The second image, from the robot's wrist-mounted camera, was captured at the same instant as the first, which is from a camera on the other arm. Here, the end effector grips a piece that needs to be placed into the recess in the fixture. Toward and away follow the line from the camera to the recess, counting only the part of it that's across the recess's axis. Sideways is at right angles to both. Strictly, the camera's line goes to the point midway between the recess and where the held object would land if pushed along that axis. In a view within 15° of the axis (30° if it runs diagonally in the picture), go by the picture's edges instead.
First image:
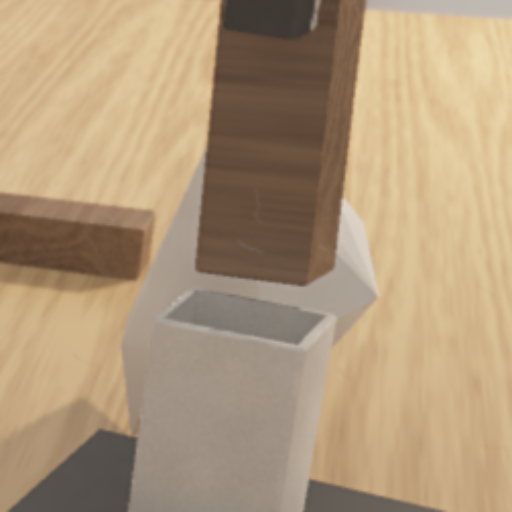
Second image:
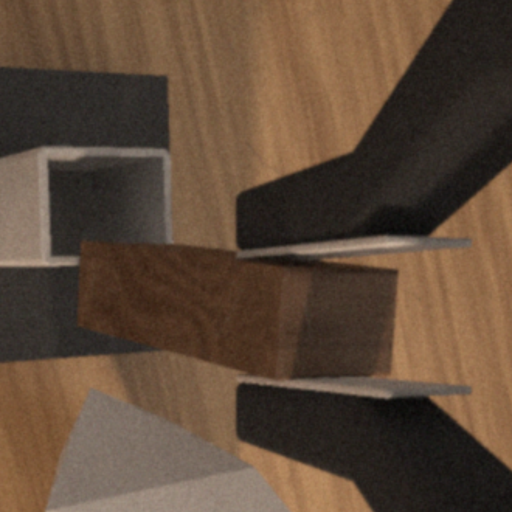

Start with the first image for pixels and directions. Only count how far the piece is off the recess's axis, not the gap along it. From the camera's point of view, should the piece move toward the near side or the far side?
Toward the near side.
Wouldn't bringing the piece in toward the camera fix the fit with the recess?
Yes
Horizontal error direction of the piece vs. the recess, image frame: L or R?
R
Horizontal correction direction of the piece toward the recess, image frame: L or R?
L
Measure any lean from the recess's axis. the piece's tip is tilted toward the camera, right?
yes
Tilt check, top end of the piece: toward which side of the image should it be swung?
Right
